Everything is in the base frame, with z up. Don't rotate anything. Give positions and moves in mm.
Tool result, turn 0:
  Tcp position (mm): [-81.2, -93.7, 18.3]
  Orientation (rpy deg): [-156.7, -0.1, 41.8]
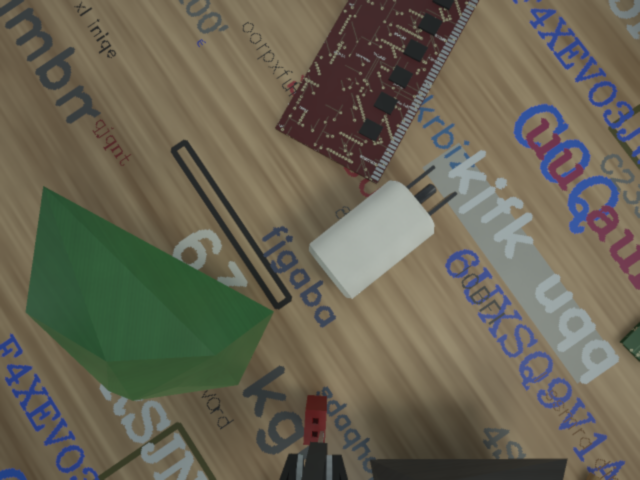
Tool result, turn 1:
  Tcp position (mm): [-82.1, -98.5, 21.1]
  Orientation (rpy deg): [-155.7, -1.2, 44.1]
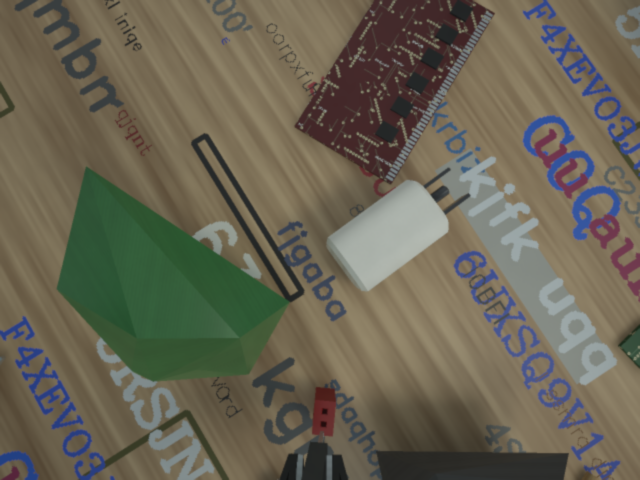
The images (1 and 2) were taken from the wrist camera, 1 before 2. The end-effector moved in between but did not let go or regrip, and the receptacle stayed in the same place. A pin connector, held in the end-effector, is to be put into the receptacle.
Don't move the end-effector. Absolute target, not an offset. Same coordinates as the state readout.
[-82.1, -98.5, 21.1]
